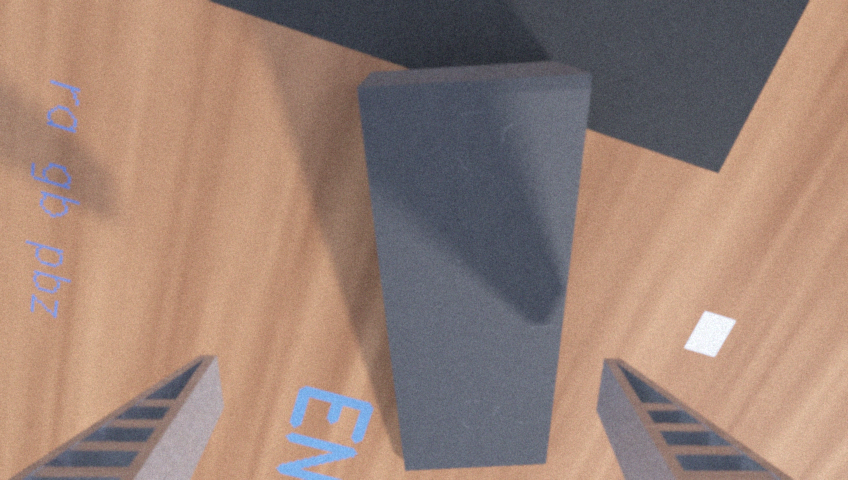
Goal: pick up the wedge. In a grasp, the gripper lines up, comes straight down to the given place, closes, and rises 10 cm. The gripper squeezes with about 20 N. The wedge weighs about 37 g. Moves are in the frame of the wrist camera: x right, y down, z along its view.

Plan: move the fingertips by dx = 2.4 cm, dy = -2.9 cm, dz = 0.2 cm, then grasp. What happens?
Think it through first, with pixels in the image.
Open fingertips: (360, 213) and (730, 217)
Their height above the table: 1.2 cm
Way in: clear.
The fingers overlap it by 0.8 cm from their tips.
Width at the pads: 3.2 cm
Once gripped, the pads press on it head-on.
Weight: about 37 g
Center of mass: (470, 253), 0.9 cm horizontally from the middle of where it's gripped
The pads can hold that.
Answer: It's held firmly, and lifts cleanly.

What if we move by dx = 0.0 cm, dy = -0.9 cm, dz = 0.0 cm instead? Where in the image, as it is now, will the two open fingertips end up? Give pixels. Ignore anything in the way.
(220, 329) and (599, 333)

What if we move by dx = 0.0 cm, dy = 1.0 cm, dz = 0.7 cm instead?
(234, 427) and (588, 429)
